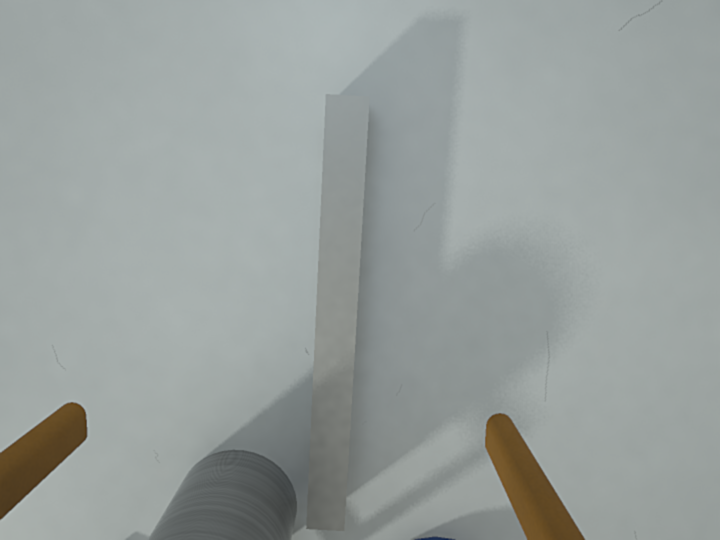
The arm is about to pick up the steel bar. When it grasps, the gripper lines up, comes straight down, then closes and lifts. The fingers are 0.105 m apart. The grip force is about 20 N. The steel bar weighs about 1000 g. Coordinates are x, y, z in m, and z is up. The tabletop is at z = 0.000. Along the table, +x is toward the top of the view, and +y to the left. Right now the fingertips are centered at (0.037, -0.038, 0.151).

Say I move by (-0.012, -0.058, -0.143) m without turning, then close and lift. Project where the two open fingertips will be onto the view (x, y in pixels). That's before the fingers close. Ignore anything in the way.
(335, 322) and (532, 327)

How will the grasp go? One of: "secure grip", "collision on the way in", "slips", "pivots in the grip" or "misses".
collision on the way in
